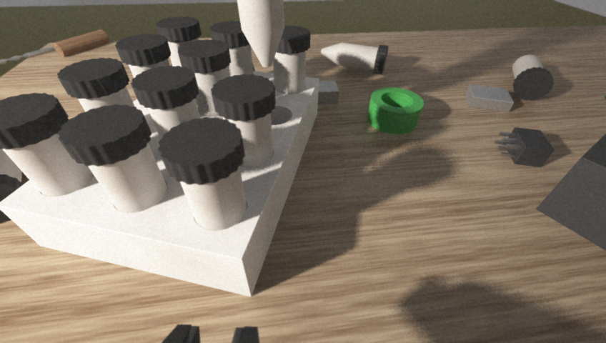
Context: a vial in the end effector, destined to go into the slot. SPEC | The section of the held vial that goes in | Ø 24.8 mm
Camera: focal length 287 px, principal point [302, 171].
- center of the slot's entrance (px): [274, 114]
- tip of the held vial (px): [266, 65]
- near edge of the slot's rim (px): [274, 125]
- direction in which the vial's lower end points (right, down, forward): [0.01, 0.71, 0.70]
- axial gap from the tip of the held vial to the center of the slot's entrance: 33.1 mm
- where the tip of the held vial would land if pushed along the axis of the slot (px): [270, 110]
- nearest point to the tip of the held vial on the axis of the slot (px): [271, 68]
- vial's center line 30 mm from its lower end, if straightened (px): [263, 12]

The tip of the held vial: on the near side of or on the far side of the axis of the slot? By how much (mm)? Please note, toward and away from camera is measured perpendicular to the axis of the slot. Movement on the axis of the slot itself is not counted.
far side, 5.5 mm

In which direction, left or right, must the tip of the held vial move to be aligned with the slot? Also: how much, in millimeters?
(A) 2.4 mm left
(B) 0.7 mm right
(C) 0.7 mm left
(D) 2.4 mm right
D
